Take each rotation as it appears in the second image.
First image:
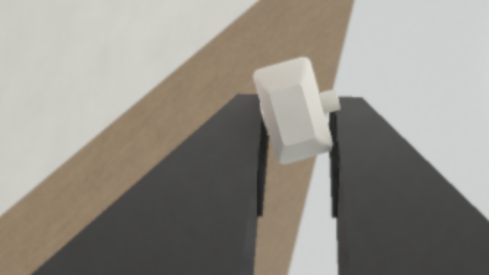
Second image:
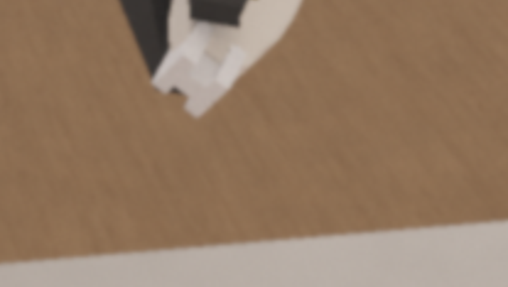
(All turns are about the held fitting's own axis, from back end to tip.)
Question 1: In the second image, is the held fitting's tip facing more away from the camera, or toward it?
toward
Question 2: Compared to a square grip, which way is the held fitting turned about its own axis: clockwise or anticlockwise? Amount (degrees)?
clockwise, 17°
